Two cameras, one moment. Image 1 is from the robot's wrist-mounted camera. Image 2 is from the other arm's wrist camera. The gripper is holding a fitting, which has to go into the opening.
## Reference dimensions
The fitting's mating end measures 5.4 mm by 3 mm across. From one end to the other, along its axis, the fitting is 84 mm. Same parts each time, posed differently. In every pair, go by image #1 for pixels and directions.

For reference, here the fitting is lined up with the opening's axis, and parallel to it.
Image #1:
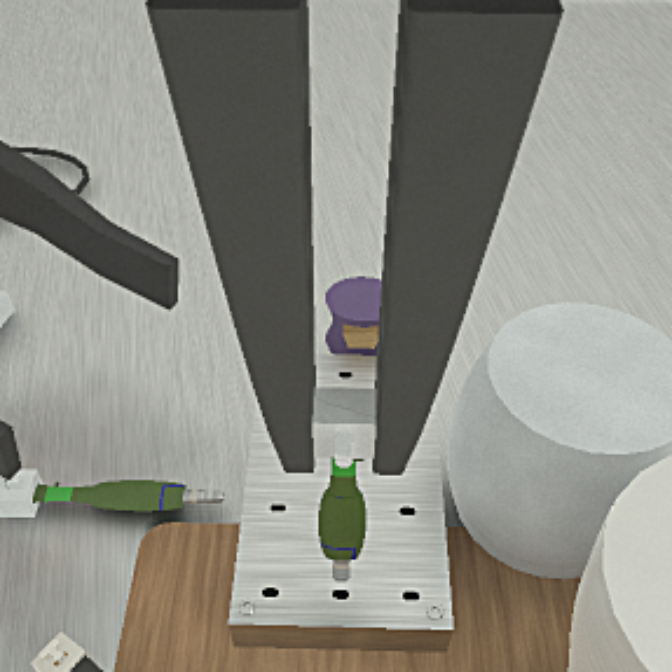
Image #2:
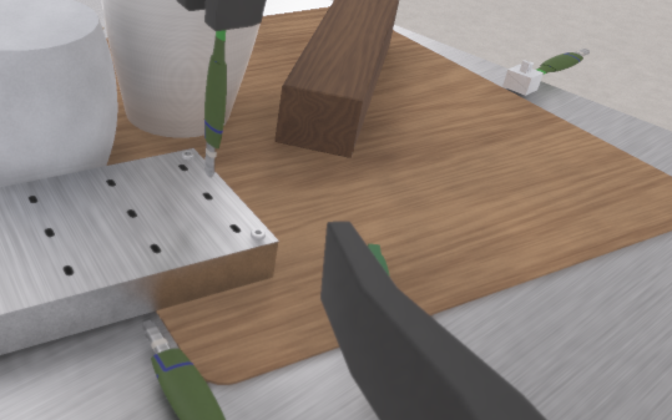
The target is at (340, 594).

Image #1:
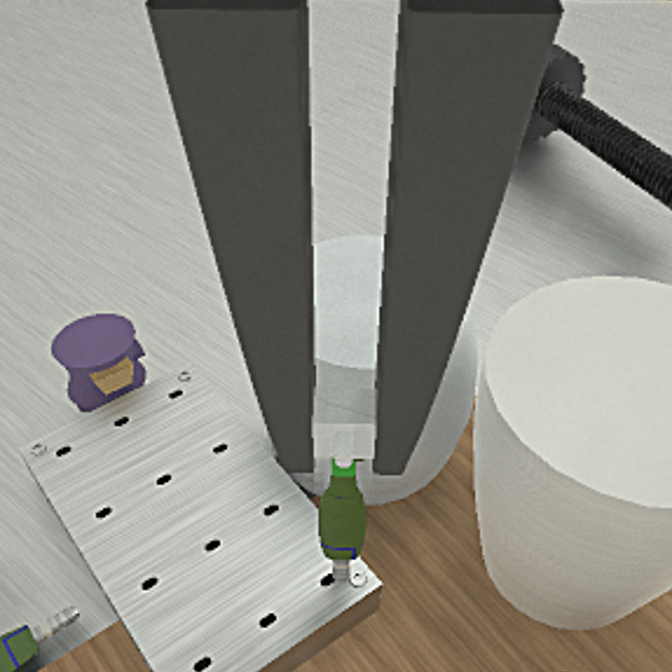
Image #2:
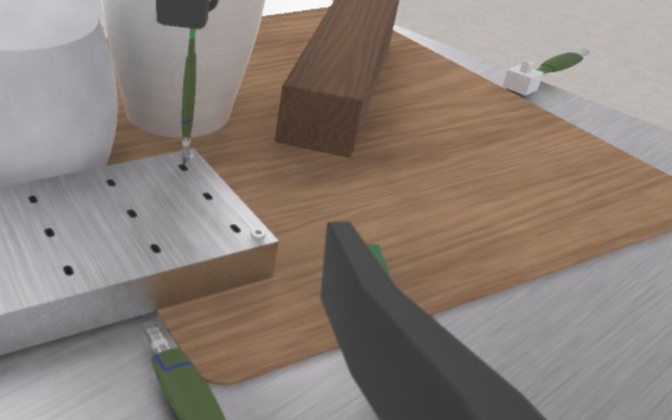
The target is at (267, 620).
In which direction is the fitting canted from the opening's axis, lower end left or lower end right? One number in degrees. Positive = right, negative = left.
0
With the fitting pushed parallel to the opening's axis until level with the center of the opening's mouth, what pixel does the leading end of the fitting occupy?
(341, 580)

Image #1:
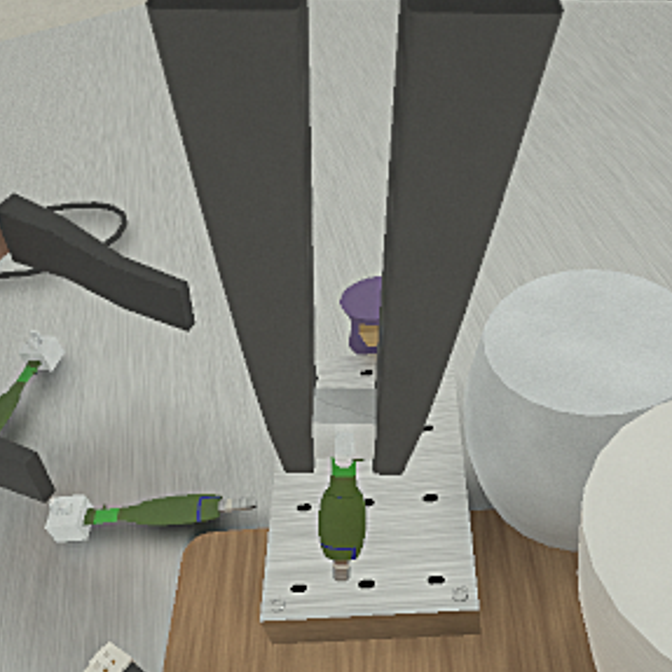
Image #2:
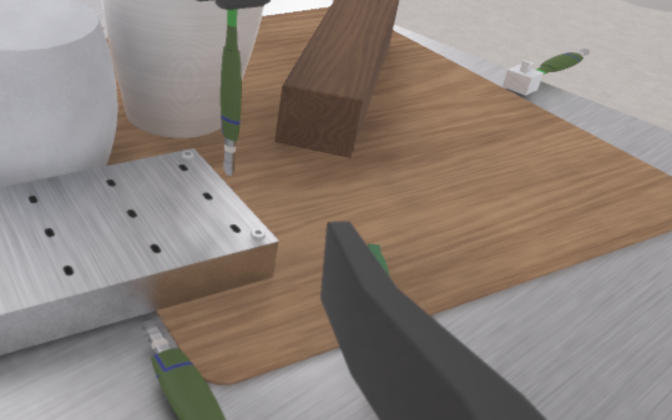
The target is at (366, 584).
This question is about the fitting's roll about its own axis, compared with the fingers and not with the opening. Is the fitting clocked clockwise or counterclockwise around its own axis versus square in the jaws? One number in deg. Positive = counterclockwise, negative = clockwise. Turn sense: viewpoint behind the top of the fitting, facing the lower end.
0
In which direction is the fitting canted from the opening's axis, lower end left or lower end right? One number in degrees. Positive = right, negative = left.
-9
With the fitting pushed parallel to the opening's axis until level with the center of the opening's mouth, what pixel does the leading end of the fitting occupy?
(347, 599)

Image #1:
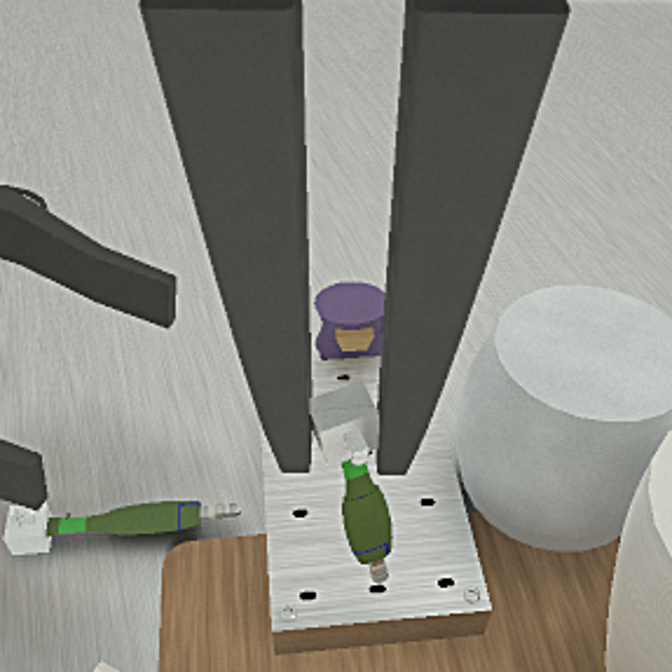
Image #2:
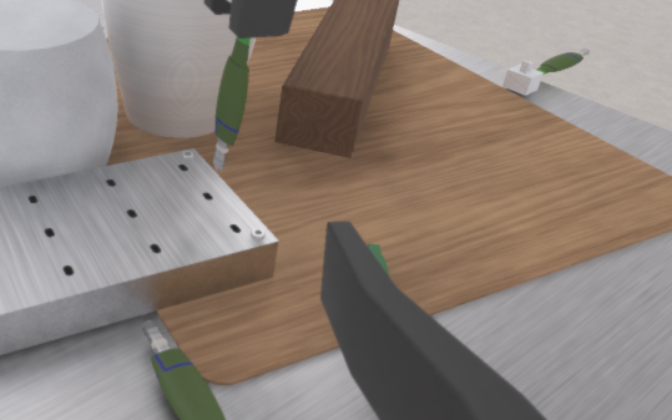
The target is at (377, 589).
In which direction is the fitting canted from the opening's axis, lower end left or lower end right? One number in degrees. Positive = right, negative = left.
9
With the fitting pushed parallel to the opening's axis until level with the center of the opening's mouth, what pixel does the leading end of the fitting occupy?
(379, 599)

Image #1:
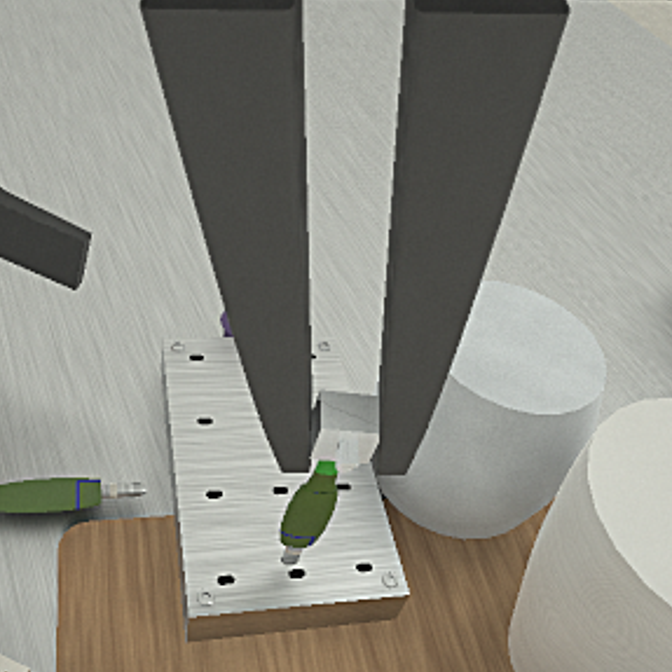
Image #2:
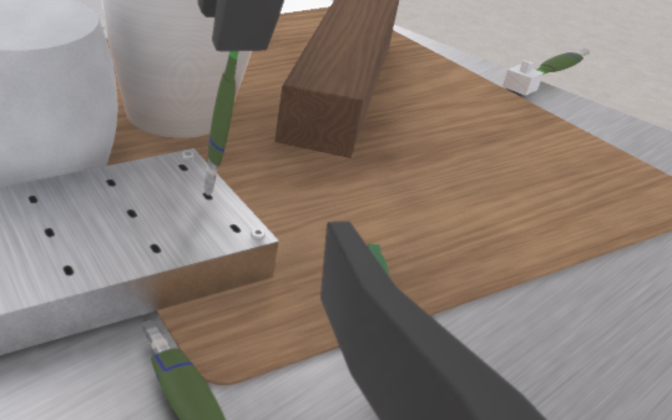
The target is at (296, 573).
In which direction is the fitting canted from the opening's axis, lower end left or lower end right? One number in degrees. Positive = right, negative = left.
-3
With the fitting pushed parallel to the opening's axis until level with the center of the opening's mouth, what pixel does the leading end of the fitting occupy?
(286, 569)

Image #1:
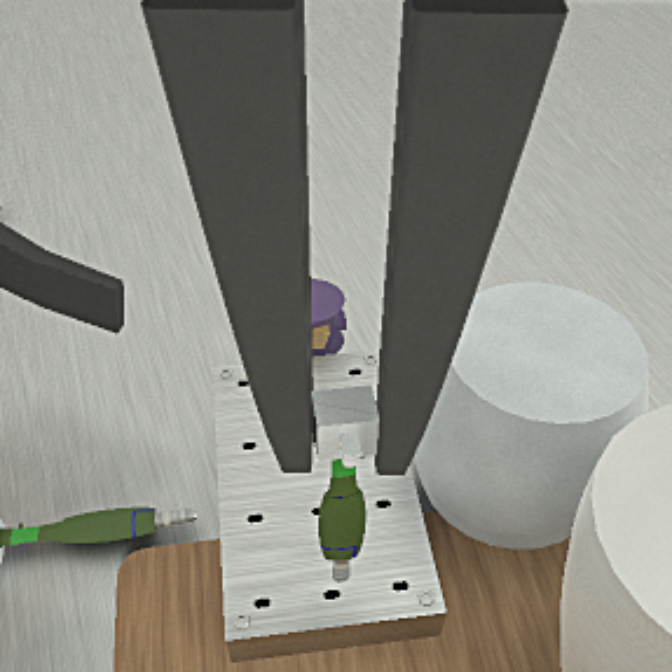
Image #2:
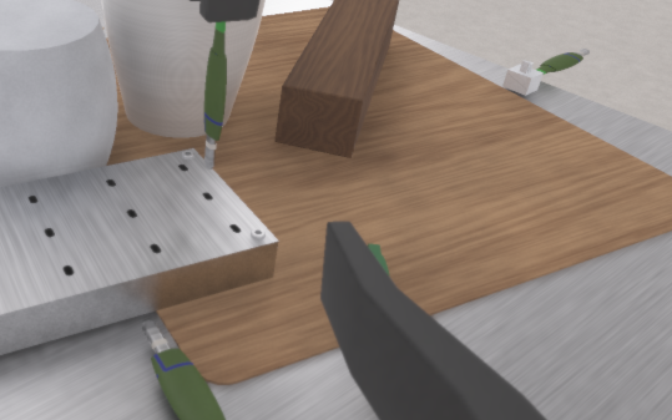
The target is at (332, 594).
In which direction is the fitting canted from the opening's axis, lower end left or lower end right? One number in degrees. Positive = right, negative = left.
0
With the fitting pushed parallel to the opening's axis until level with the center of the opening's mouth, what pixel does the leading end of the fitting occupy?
(340, 596)
